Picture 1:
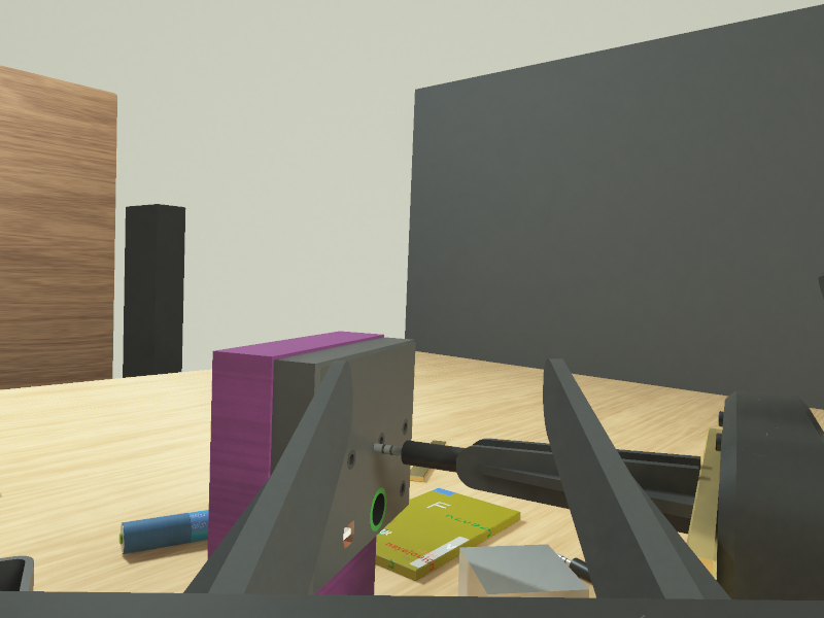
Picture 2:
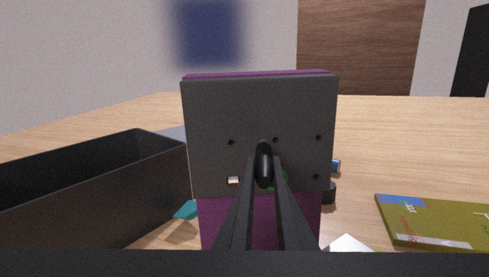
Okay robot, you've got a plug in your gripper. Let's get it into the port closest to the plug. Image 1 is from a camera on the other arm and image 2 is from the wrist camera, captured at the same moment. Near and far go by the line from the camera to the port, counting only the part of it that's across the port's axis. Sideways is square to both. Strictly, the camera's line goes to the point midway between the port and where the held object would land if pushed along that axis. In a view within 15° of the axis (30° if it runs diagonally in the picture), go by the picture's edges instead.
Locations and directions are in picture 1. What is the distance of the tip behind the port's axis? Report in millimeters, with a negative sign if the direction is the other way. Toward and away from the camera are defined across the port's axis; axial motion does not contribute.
-7.1
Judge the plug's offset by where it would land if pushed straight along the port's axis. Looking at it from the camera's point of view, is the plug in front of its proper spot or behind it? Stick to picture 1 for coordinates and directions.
front
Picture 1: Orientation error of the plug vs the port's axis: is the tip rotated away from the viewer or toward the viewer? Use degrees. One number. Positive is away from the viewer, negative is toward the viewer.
7.5
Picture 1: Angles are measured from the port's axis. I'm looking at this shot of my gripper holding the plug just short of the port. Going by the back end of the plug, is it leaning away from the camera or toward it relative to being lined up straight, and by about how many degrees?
Toward the camera, 7.5°
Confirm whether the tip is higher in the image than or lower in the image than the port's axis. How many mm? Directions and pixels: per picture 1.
2.6 mm lower
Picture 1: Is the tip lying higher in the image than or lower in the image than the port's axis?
Lower
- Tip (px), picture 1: (374, 447)
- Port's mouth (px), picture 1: (381, 441)
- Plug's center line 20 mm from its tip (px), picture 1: (420, 454)
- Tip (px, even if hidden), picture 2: (263, 141)
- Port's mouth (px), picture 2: (275, 140)
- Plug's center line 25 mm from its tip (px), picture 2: (263, 156)
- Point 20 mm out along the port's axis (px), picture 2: (281, 152)
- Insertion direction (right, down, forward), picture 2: [-0.07, -0.32, 0.94]
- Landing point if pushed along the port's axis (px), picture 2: (263, 141)
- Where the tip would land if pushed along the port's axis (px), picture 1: (373, 447)
